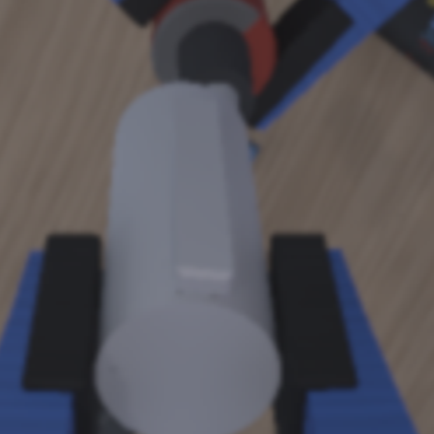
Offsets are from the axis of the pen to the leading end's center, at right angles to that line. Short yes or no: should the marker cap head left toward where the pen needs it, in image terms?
No
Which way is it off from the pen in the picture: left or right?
Left
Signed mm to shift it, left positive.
-5 mm
